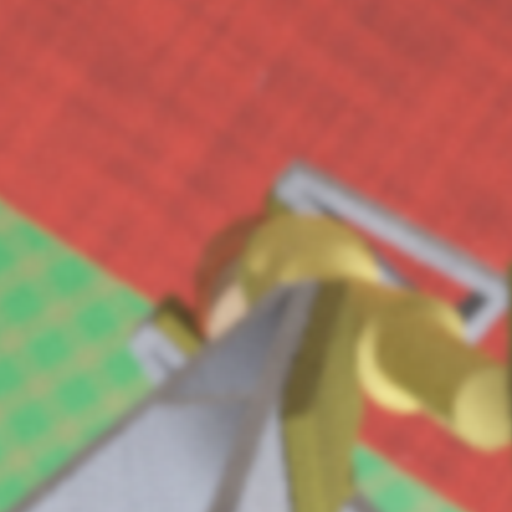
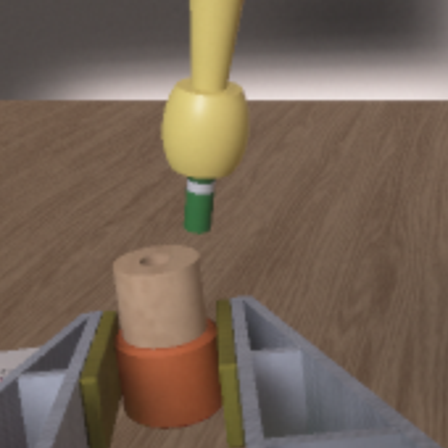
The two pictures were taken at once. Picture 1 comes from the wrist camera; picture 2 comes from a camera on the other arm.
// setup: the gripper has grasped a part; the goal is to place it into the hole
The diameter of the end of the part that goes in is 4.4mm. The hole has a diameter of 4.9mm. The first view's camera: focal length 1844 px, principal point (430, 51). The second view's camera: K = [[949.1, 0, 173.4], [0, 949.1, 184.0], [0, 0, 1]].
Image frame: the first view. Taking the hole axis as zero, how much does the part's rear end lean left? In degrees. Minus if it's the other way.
-13
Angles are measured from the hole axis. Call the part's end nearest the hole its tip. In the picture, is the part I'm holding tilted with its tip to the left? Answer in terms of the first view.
Yes
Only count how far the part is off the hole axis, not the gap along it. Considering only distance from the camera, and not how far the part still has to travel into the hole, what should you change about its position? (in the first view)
Move it farther from the camera
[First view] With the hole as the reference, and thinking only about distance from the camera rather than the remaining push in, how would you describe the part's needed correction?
Further from the camera
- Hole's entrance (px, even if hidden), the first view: (270, 333)
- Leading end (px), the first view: (263, 249)
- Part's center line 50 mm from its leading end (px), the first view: (426, 361)
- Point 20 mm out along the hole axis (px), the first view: (279, 391)
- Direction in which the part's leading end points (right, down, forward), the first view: [-0.35, -0.08, 0.93]
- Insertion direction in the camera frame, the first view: [-0.13, -0.14, 0.98]
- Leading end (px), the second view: (197, 228)
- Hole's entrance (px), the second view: (155, 259)
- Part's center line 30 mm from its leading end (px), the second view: (213, 39)
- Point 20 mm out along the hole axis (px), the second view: (138, 129)
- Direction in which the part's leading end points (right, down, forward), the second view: [-0.07, 0.92, 0.38]
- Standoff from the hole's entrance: 1.9 mm
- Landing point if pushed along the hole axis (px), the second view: (198, 239)
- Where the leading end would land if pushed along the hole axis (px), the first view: (262, 245)
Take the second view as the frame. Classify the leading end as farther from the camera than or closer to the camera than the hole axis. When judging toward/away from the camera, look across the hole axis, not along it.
Farther
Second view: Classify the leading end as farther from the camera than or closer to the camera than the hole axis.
Farther
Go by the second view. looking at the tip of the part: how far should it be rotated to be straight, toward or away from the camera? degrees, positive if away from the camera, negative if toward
-8°
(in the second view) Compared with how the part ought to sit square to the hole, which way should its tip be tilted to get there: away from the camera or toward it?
Toward it
